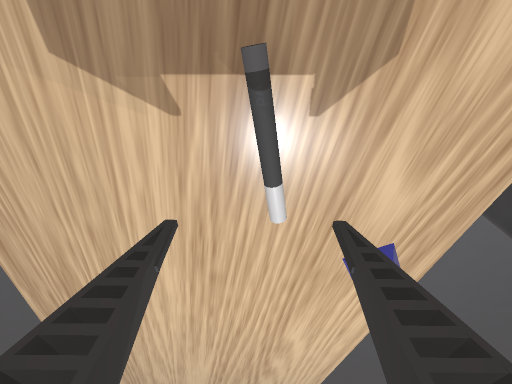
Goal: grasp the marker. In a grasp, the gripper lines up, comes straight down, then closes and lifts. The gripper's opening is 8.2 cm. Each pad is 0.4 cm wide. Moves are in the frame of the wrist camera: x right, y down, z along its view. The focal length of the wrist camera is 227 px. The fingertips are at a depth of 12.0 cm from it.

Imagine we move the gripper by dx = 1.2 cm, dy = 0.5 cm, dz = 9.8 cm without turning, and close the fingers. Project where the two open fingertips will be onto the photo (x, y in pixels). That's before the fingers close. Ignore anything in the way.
(225, 213) and (310, 214)

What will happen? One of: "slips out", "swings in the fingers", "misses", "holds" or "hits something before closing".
holds

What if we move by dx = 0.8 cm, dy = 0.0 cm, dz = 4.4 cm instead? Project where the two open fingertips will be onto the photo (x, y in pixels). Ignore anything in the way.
(210, 214) and (323, 215)

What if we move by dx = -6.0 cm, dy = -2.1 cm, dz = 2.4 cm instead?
(97, 183) and (226, 184)

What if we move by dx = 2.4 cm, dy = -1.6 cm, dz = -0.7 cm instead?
(221, 192) and (385, 193)

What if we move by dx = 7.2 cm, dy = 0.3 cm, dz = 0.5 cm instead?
(311, 226) and (460, 227)
